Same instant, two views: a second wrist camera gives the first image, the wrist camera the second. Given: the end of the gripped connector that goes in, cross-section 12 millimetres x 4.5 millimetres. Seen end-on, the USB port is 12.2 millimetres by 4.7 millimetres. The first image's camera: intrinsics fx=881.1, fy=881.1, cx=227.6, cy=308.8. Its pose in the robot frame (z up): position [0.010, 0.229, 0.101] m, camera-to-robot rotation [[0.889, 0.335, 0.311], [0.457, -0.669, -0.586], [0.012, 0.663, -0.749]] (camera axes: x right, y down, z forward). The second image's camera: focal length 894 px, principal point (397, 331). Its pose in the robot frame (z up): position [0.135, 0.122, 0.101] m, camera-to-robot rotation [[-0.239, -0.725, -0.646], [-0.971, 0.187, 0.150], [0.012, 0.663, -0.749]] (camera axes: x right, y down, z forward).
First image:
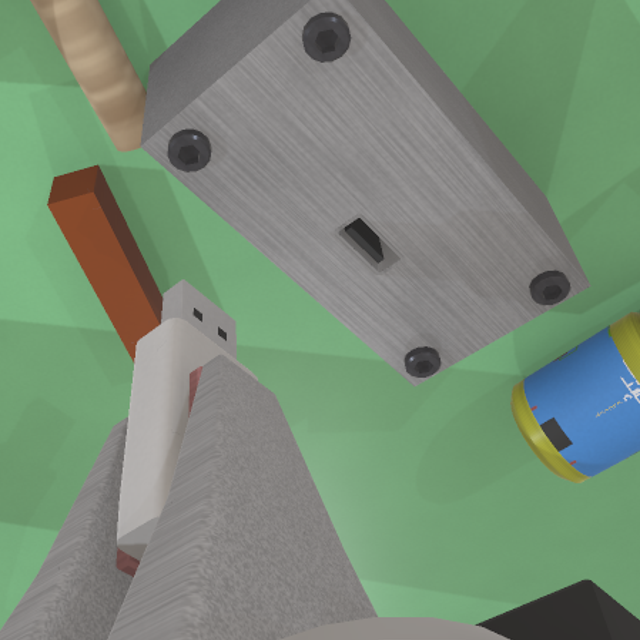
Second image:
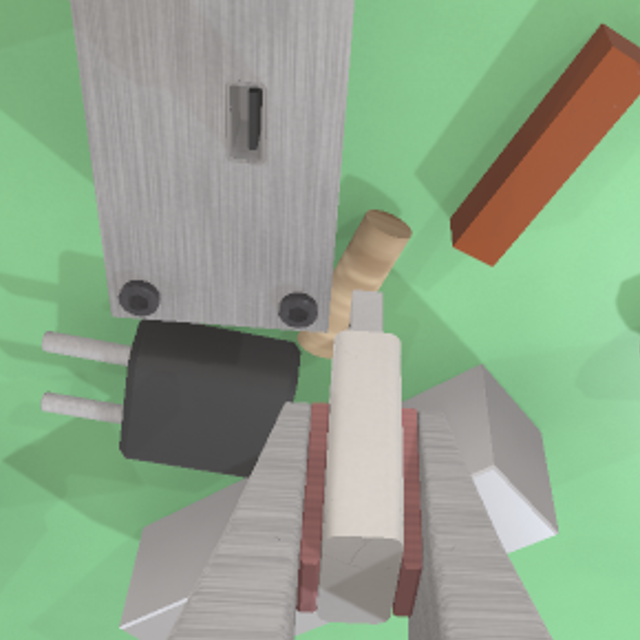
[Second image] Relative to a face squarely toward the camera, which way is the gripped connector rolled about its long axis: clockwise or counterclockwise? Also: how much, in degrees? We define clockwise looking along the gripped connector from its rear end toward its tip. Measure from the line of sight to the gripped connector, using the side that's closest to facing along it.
4 degrees clockwise
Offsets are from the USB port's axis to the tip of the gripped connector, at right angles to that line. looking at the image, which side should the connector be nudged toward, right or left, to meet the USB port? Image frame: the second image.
left
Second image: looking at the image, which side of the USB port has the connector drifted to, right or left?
right
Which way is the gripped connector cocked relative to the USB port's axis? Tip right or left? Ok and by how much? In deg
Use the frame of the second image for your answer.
0 degrees
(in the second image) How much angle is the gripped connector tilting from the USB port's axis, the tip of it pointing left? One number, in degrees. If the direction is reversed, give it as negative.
0
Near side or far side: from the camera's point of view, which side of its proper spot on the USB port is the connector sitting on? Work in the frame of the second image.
Far side
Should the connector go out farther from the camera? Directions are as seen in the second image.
No
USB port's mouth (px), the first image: (369, 245)
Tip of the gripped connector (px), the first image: (200, 307)
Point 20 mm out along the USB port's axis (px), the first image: (386, 323)
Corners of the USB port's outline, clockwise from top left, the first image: (337, 232), (359, 217), (401, 258), (379, 272)
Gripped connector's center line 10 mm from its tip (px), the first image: (198, 351)
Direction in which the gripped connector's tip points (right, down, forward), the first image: [0.00, -0.66, 0.75]
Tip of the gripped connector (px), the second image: (364, 320)
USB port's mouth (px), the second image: (246, 123)
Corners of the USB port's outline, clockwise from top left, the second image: (229, 84), (262, 87), (261, 160), (230, 157)
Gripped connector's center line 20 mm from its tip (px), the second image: (362, 418)
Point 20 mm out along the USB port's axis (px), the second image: (228, 197)
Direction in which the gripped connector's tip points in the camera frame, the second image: [-0.01, -0.67, 0.74]
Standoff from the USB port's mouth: 18.2 mm
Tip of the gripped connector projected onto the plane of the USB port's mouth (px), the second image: (366, 249)
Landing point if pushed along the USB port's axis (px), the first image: (201, 236)
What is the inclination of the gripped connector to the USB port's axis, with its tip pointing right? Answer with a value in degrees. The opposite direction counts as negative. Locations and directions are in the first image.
0
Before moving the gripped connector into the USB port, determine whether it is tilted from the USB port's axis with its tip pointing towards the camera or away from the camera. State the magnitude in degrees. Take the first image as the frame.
1 degree away
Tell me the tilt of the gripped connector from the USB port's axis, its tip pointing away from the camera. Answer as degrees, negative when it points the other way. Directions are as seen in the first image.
+1
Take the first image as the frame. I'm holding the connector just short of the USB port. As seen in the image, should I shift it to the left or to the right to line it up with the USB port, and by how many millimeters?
To the right, 28.6 mm
